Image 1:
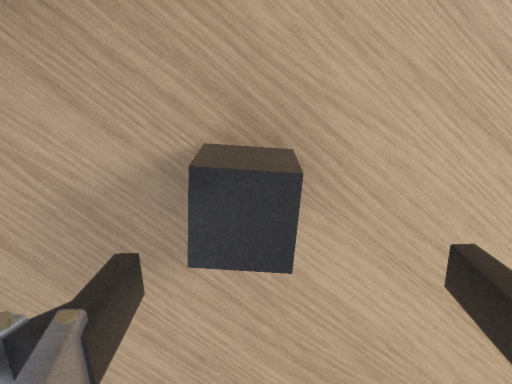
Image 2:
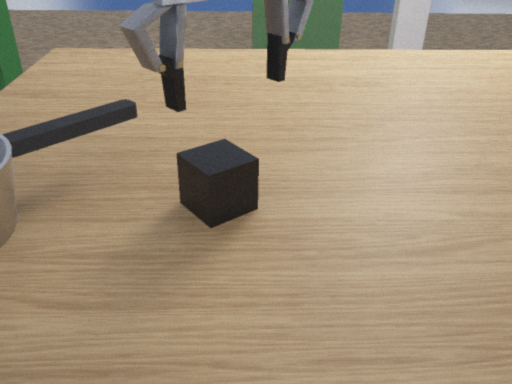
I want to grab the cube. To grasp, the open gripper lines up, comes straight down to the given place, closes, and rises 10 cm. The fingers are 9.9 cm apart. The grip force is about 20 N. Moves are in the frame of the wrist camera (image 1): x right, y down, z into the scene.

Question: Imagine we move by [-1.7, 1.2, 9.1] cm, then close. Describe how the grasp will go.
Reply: A finger catches its edge, and pushes it aside.
